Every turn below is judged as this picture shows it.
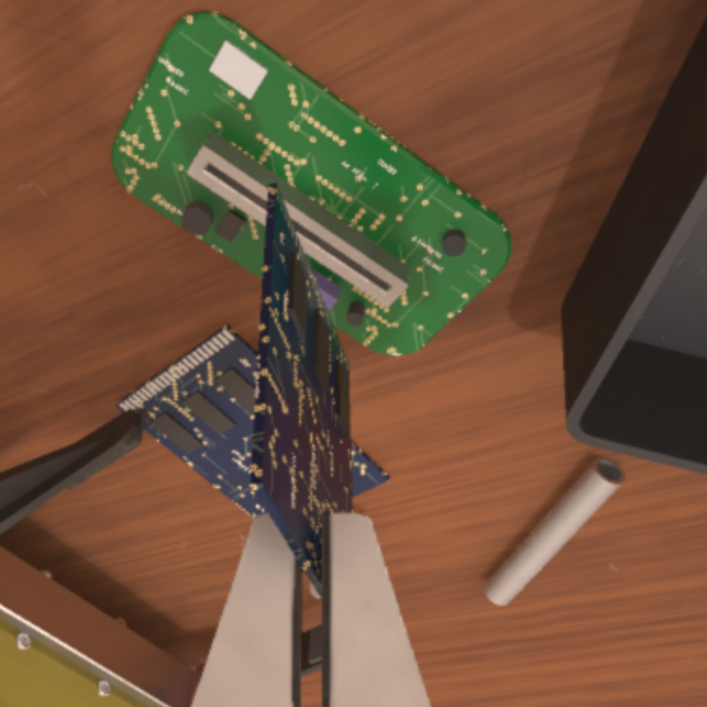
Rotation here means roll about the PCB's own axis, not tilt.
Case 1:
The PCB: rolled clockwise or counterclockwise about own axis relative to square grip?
Counterclockwise
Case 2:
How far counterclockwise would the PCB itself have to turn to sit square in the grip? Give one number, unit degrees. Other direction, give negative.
-18
